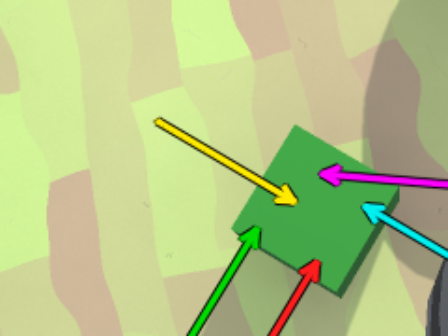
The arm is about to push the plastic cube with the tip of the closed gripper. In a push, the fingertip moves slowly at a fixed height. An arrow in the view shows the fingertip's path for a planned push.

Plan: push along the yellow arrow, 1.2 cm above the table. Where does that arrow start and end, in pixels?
From (158, 121) to (293, 201)

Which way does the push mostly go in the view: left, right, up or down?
right

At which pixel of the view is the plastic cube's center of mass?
(318, 214)

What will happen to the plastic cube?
It slides along with almost no turn.
